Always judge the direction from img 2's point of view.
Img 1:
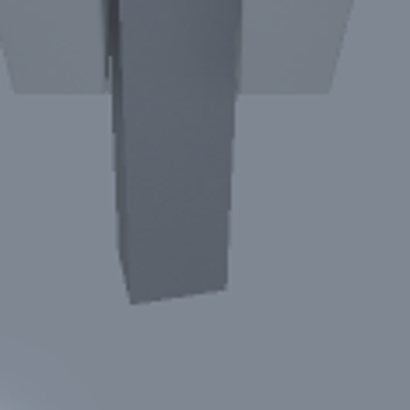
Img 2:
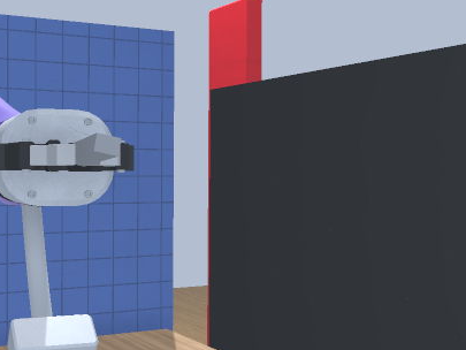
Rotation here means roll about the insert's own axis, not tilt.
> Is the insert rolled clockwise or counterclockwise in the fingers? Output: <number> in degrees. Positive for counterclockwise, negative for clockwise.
-12

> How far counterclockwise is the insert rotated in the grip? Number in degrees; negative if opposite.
-12
